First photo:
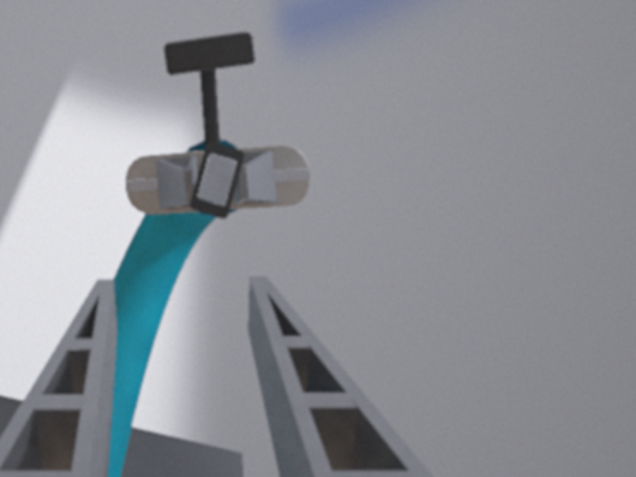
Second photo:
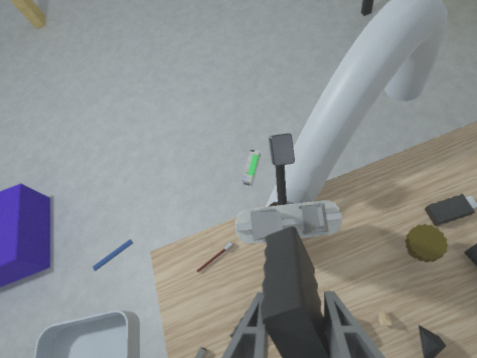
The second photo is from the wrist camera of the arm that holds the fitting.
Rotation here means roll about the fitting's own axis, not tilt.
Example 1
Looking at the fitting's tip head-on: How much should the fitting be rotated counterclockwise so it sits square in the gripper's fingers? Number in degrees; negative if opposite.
21

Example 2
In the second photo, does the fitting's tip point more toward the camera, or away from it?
Away

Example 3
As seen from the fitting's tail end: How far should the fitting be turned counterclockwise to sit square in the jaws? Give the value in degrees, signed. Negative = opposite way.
-21

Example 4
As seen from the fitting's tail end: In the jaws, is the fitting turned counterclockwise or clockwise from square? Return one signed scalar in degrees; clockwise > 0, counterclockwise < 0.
-21

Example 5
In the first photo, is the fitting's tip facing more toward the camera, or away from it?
Toward

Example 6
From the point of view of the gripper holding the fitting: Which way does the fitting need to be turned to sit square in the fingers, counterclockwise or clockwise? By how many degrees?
Clockwise, 21°
